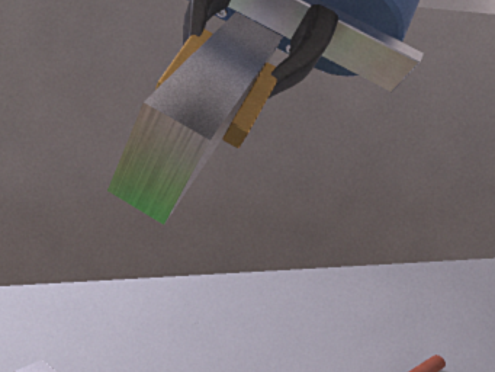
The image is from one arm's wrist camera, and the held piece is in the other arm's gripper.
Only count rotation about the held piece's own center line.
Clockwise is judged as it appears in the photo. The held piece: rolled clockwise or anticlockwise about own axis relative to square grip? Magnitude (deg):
0 degrees

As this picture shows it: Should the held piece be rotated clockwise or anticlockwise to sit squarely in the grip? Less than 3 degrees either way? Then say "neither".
neither
